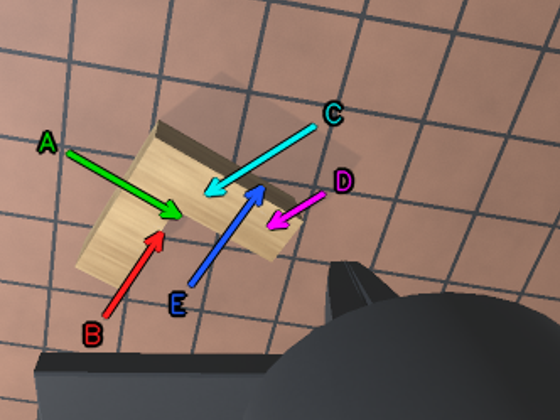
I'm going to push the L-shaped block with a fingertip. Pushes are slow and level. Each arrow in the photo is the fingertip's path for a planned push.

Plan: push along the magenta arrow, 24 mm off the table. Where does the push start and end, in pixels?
From [322, 194] to [270, 226]

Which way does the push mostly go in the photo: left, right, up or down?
left

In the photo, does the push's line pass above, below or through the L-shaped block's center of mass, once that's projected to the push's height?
Below it

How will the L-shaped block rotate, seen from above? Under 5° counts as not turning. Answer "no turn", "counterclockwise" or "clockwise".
clockwise
